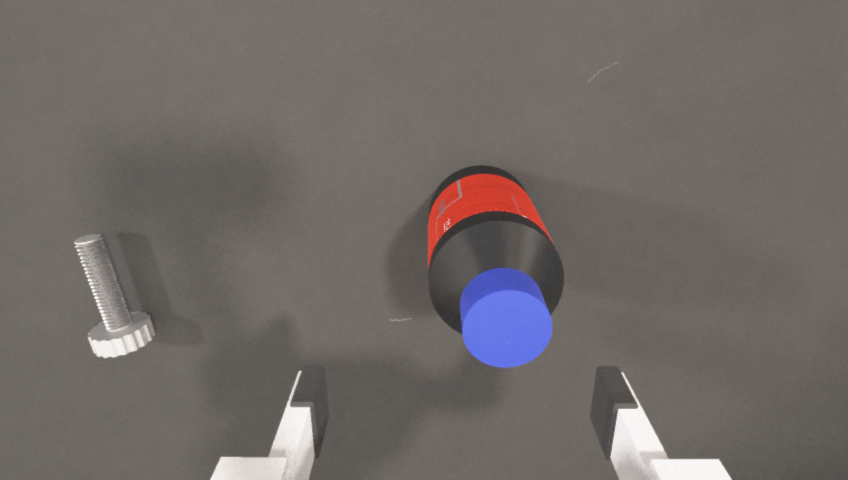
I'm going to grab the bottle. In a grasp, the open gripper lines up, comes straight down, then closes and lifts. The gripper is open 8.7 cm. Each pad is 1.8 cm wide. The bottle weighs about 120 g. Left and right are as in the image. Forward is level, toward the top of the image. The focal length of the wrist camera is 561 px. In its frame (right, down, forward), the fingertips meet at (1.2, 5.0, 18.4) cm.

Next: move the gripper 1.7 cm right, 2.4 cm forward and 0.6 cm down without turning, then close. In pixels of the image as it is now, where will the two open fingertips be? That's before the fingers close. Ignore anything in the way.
(378, 319) and (650, 320)

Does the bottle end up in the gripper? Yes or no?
Yes

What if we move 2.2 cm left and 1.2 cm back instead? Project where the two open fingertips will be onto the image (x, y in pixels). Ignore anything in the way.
(265, 421) and (523, 422)

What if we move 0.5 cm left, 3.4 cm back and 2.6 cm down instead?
(331, 420) and (551, 421)

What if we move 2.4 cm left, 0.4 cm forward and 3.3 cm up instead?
(216, 456) and (536, 458)

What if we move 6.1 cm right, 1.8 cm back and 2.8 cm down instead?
(501, 384) and (728, 385)
